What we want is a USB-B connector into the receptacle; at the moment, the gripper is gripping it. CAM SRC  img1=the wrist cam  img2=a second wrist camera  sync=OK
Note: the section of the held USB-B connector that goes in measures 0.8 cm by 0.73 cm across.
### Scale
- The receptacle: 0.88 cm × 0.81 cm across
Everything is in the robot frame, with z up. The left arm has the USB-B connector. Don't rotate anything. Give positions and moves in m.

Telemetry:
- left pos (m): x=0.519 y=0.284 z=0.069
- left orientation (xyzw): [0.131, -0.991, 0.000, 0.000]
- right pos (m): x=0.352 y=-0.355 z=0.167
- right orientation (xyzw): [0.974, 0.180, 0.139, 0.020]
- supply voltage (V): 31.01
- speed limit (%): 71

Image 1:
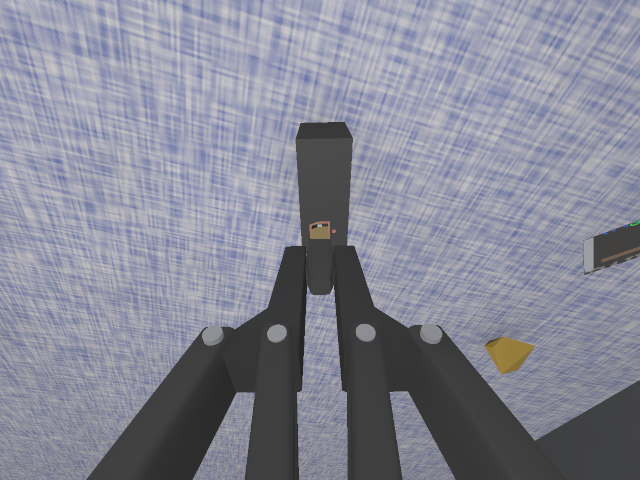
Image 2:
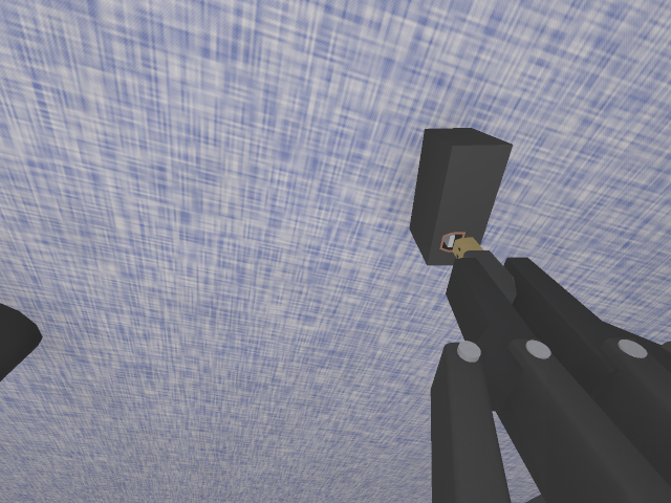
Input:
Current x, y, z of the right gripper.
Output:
x=0.352 y=-0.355 z=0.167
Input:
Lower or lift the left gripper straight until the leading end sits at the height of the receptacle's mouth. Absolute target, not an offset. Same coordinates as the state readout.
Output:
x=0.519 y=0.284 z=0.060
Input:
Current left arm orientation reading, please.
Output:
[0.131, -0.991, 0.000, 0.000]
